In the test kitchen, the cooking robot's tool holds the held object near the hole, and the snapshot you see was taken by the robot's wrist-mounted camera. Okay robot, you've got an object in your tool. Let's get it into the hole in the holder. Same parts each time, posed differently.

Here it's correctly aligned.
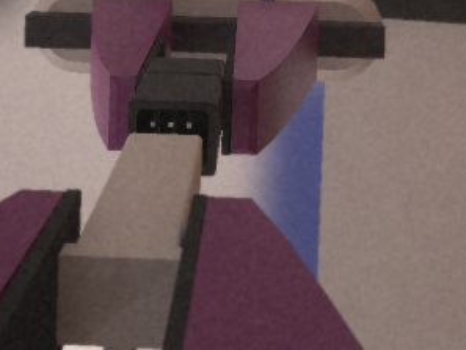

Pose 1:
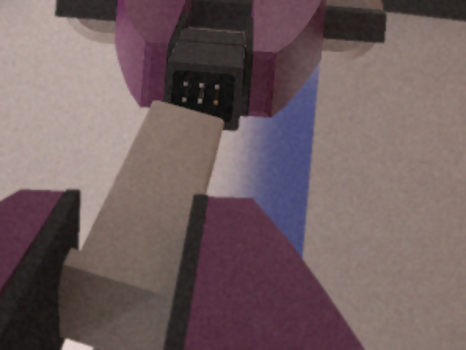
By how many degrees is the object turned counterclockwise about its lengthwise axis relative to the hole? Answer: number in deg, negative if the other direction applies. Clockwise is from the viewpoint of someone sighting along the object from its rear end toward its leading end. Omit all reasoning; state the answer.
-9
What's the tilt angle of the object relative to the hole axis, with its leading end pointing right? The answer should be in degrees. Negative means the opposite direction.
3
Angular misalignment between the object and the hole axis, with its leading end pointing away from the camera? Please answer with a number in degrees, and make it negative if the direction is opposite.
-13
